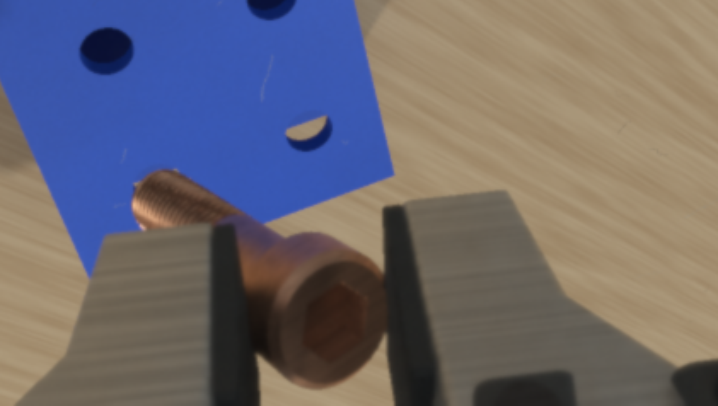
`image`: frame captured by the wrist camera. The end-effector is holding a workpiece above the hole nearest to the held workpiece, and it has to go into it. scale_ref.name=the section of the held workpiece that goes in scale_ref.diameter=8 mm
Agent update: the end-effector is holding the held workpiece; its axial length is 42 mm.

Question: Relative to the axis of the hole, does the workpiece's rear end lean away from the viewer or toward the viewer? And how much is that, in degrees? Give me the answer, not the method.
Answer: 17° toward

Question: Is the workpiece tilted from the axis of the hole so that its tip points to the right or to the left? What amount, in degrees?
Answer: 16° left
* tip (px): [161, 199]
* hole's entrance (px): [106, 51]
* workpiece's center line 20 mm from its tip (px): [229, 247]
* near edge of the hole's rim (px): [102, 28]
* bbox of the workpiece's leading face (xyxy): [131, 168, 190, 230]
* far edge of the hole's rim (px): [111, 74]
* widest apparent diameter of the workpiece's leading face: 65 px
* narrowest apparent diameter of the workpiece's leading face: 56 px
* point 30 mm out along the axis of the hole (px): [126, 158]
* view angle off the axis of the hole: 28°
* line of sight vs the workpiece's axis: 26°
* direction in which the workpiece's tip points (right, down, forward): [-0.51, -0.08, 0.86]
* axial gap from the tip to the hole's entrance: 39.0 mm
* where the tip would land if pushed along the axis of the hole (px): [128, 52]
